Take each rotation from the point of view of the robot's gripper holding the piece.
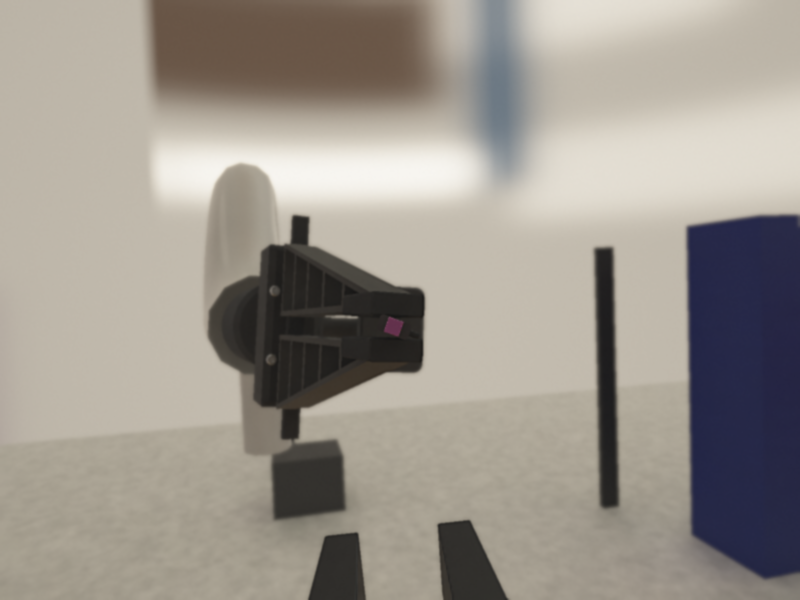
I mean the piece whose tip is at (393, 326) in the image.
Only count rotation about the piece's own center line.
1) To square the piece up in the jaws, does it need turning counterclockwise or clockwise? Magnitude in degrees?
Clockwise, 18 degrees
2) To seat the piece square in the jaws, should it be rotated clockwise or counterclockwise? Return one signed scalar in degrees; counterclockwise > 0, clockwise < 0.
-18
